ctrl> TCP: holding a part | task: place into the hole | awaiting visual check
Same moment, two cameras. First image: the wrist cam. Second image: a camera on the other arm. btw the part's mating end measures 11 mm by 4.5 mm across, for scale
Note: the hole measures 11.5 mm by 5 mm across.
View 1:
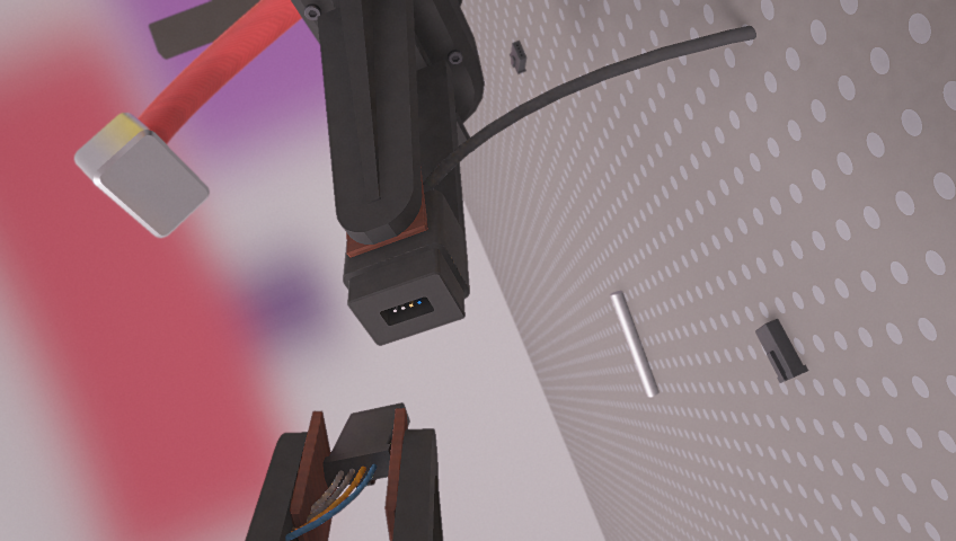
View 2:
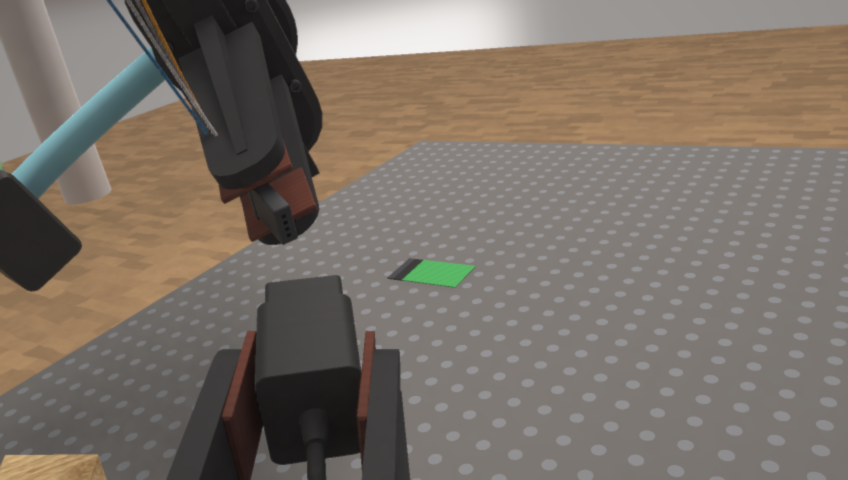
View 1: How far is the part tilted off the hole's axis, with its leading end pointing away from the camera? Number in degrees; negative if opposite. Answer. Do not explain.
21.9
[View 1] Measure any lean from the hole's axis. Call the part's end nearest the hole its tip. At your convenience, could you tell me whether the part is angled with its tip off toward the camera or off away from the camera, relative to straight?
Away
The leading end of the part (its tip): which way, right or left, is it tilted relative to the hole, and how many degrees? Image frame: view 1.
Right, 10.9°
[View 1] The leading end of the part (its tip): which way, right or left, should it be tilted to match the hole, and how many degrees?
Left, 10.9°
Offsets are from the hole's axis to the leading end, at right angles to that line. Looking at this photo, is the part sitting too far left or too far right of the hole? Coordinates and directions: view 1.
It's sitting too far left.
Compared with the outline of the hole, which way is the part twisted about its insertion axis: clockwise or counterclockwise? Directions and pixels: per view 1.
It's twisted clockwise.
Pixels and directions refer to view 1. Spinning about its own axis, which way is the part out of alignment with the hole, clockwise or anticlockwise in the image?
It's out clockwise.
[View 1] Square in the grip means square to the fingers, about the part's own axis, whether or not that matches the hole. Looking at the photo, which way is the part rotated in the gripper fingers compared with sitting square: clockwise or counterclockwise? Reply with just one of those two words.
counterclockwise
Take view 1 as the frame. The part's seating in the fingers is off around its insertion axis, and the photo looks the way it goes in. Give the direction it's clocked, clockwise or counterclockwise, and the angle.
counterclockwise, 14.3°
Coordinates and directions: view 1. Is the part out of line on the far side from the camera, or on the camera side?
On the camera side, 1.7 mm.
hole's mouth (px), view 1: (407, 311)
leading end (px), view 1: (380, 417)
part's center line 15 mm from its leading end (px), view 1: (361, 461)
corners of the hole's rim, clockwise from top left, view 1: (378, 312), (426, 296), (435, 310), (388, 326)
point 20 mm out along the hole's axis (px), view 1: (406, 381)
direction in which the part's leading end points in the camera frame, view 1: [0.10, -0.33, 0.94]
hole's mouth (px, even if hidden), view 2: (308, 316)
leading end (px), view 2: (286, 225)
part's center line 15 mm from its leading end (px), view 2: (261, 198)
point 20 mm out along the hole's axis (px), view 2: (304, 260)
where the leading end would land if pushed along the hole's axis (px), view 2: (288, 306)
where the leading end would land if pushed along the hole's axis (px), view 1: (384, 305)
